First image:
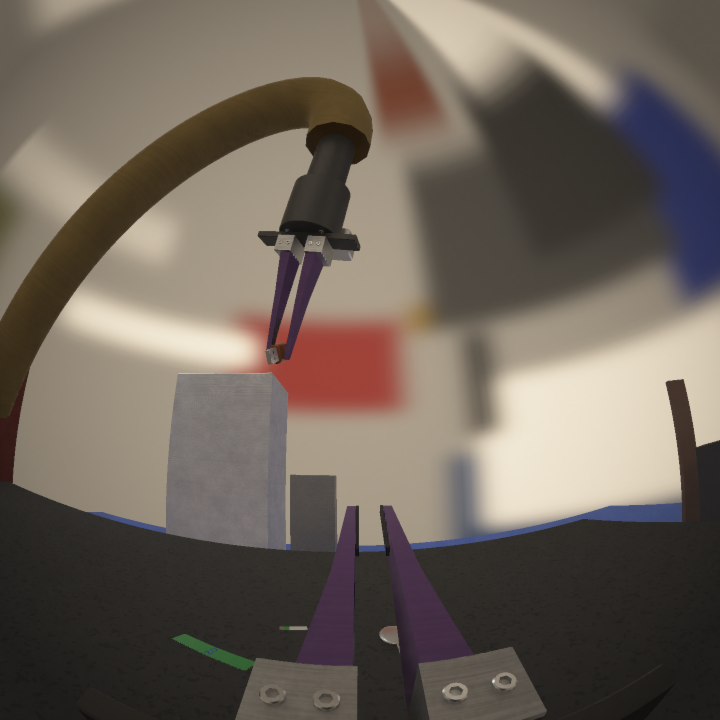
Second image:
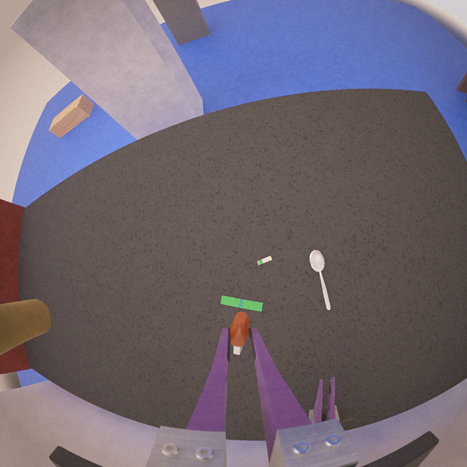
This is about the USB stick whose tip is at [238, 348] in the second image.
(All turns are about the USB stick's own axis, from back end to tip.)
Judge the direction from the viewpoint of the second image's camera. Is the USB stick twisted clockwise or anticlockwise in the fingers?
Clockwise

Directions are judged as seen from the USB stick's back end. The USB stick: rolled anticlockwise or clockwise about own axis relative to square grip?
Clockwise

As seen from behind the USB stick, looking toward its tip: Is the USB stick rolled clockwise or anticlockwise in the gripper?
Clockwise
